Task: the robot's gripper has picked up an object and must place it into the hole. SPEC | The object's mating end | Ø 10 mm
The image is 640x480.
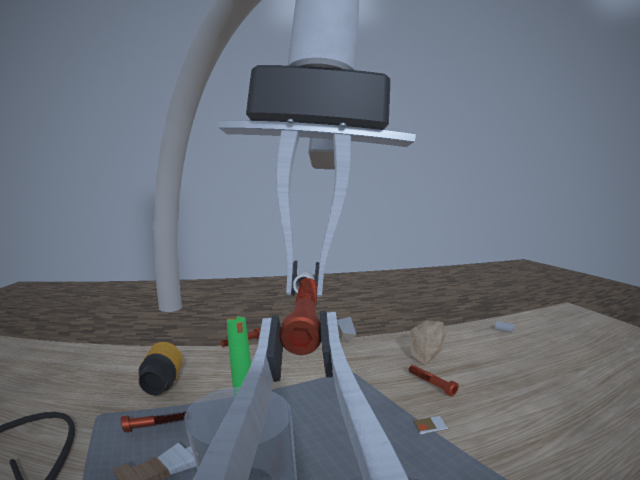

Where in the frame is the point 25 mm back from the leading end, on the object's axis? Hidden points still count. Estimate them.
(306,301)

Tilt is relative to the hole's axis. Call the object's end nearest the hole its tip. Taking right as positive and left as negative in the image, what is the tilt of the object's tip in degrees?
2°

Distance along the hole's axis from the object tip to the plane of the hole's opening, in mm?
Can't tell exactly from nearly end-on: about 17 to 39 mm. A look from the side would settle it.

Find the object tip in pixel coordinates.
(308,286)

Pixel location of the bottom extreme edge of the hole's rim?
(303,293)

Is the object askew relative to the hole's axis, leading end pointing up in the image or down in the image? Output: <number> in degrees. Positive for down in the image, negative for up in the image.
-12

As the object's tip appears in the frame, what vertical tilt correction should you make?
Tip tilted down

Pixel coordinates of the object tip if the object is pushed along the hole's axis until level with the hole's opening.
(309,283)

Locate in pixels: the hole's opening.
(303,284)

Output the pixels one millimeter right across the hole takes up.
1.6

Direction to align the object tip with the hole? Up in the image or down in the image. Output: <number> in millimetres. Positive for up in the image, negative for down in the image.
-1.1

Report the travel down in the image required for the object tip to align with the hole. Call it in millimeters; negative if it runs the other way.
1.1
